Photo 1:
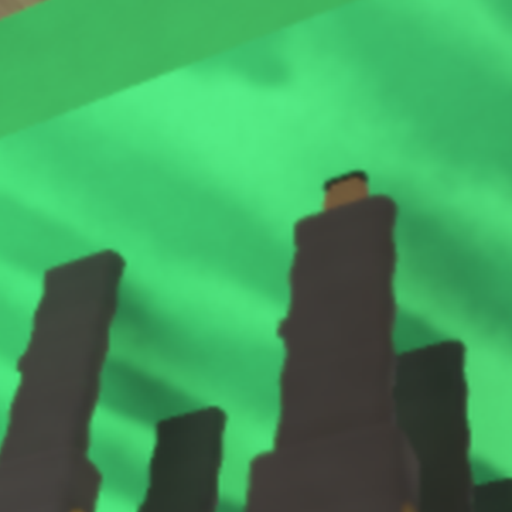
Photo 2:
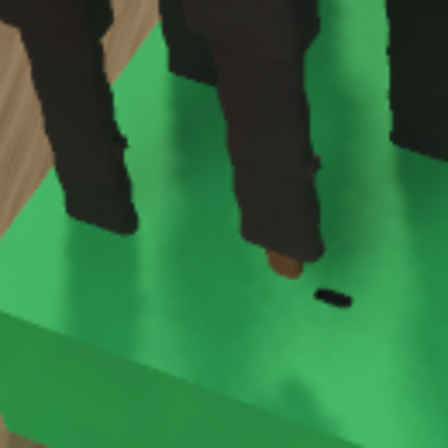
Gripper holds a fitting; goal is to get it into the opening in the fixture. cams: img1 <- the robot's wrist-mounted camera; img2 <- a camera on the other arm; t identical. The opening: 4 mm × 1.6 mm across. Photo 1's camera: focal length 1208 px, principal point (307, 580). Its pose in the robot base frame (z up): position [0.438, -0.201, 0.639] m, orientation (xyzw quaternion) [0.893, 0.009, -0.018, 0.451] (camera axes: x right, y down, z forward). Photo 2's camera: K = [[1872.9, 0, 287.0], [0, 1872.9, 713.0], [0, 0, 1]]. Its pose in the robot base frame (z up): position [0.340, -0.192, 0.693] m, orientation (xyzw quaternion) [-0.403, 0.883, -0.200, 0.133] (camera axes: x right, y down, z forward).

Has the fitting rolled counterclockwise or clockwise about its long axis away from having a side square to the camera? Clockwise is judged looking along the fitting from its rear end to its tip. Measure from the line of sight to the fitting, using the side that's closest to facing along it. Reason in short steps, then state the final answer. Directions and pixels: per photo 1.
Across its tip, its midline runs from (331, 190) to (361, 181)
Square to the camera, that would run from (330, 185) to (362, 186)
So it's rolled about 23° counterclockwise
So: counterclockwise
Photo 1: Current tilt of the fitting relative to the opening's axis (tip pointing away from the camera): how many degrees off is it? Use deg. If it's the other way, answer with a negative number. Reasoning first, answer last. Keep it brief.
Tip at (346, 186)
30 mm back along its center line: (333, 458)
If it were straight, that would be at (336, 466)
The difference has a component of 7.2 px towards the camera
At about 10.32 px/mm, that's 7.2 / 10.32 = 0.7 mm
Its rear end leans asin(0.7 / 30) = 1° that way, so its tip points away from the camera
So: +1
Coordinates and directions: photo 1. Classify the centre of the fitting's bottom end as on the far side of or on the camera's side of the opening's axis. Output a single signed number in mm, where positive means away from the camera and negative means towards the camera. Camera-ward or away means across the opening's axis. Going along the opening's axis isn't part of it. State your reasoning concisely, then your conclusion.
Photo 1: tip at (346, 186), opening at (345, 182)
Photo 2: tip at (286, 273), opening at (333, 298)
Let g be the gap along the axis, d the offset away from photo 1's camera, and s the offset to the right in photo 1
s ≈ 0.1 mm
In photo 1 it looks 0.2 mm out along the axis: 0.58 g + 0.82 d = 0.2
In photo 2 it looks -4.2 mm across the axis (right is positive): 0.8 d - 0.6 s = -4.2
Solving: g = 7.7 mm, d = -5.2 mm
So: -5.2
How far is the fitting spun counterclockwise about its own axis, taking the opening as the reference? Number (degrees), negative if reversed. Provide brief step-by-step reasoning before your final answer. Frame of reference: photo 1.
Across its tip, its midline runs from (331, 190) to (361, 181)
Matched to the opening, that would run from (331, 191) to (361, 181)
So it's rolled about 1° clockwise
So: -1
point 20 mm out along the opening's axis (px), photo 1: (339, 339)
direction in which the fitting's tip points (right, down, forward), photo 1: [0.05, -0.79, 0.61]
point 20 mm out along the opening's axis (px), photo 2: (321, 151)
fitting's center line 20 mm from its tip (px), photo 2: (266, 120)
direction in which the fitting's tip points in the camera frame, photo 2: [0.09, 0.44, 0.89]
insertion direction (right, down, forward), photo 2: [0.07, 0.46, 0.88]
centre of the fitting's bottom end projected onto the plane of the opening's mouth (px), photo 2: (292, 325)
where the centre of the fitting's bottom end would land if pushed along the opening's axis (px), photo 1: (348, 129)
